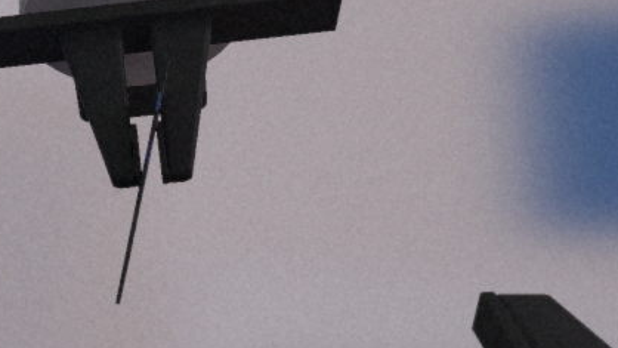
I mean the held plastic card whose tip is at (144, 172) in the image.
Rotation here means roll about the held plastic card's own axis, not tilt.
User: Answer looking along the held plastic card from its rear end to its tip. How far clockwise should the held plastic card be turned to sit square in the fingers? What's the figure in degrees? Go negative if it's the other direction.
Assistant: 18
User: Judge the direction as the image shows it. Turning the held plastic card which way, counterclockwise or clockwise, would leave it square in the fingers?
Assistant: Counterclockwise
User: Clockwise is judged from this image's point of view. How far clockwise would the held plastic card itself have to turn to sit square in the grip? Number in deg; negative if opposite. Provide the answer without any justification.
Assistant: -18
